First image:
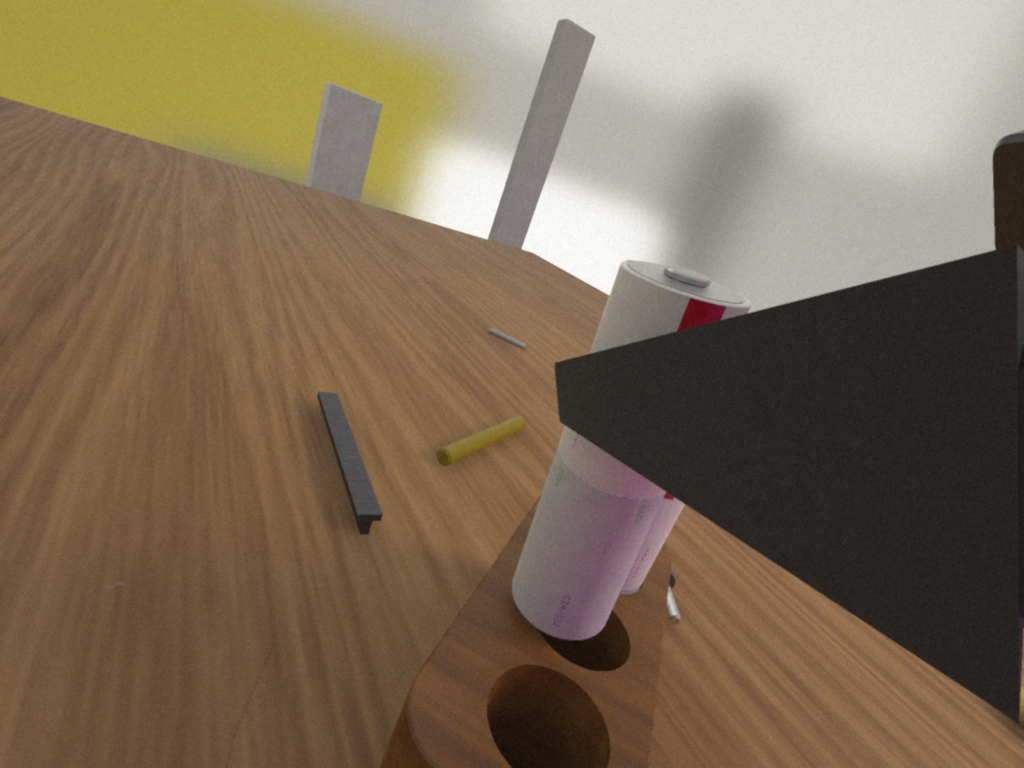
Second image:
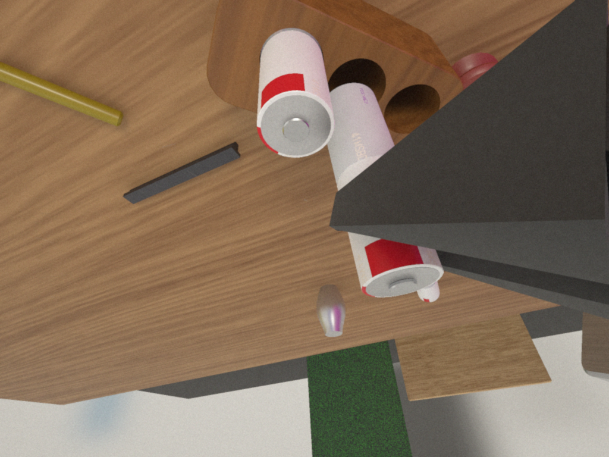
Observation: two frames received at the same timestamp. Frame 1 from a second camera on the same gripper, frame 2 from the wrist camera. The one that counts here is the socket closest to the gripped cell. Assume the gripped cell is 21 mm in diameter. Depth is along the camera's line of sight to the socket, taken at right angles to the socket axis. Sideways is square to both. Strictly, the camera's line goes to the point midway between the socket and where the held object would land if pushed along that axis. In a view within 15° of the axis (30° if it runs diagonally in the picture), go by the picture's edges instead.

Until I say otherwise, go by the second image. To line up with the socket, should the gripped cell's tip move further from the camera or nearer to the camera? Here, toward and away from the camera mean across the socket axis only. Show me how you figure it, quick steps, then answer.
The second image: leading end at (347, 108), socket at (356, 88)
The first image: leading end at (559, 597), socket at (581, 625)
Let g be the gap along the axis, d the offset away from the second image's camera, and s the offset to the right in the second image
s ≈ -4.7 mm
In the second image it looks 5.3 mm out along the axis: 0.52 g + 0.85 d + 0.03 s = 5.3
In the first image it looks 2.2 mm out along the axis: 0.78 g - 0.47 d - 0.42 s = 2.2
Solving: g = 3.0 mm, d = 4.5 mm
Answer: Nearer
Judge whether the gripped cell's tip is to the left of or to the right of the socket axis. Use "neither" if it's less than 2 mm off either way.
Left
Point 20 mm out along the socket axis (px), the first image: (619, 550)
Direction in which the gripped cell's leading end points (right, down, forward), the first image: [-0.25, 0.88, 0.41]
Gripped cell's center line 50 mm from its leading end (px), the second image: (382, 219)
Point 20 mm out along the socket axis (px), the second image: (365, 121)
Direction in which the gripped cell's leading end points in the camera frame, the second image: [-0.13, -0.84, 0.53]
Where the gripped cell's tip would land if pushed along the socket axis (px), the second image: (346, 103)
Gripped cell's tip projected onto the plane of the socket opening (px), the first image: (554, 608)
